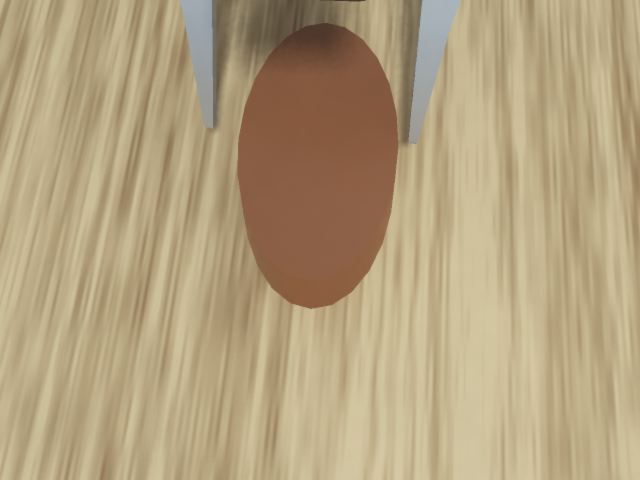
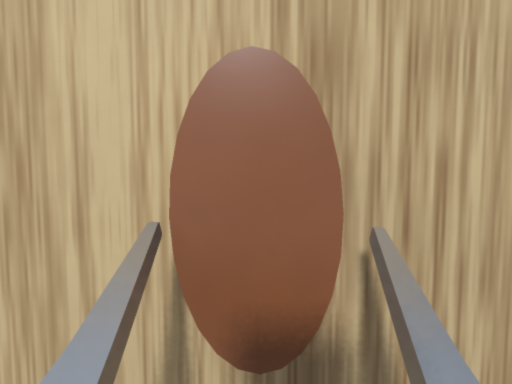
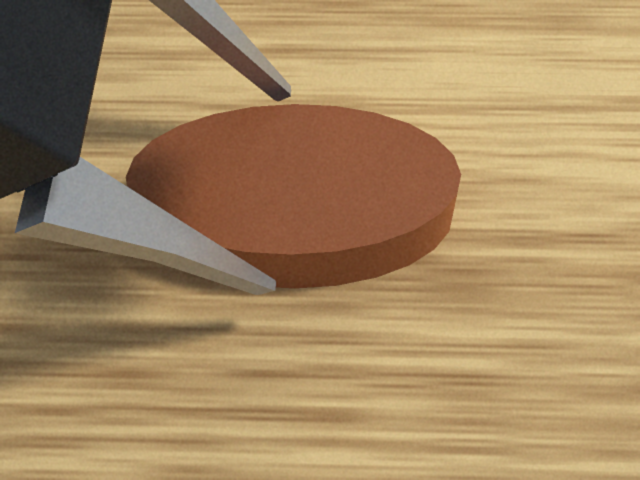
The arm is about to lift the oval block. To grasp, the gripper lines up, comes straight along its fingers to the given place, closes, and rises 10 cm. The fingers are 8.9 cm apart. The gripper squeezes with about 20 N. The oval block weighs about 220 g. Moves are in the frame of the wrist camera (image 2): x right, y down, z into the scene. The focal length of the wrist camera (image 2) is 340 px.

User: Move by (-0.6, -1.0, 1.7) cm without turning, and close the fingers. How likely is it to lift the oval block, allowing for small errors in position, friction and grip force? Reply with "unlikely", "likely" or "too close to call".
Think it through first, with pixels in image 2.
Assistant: Open fingertips: (158, 203) and (345, 207)
Their height above the table: 1.1 cm
Way in: clear.
The fingers overlap it by 2.8 cm from their tips.
Width at the pads: 7.2 cm
Once gripped, the pads press on it head-on.
Weight: about 220 g
Center of mass: (256, 211)
The pads can hold that.
Answer: likely

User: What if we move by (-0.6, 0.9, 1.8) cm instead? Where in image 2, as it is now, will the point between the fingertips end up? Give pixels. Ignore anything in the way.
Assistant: (252, 245)

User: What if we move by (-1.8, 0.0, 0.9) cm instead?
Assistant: (223, 227)

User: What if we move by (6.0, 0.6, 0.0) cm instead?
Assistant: (405, 245)
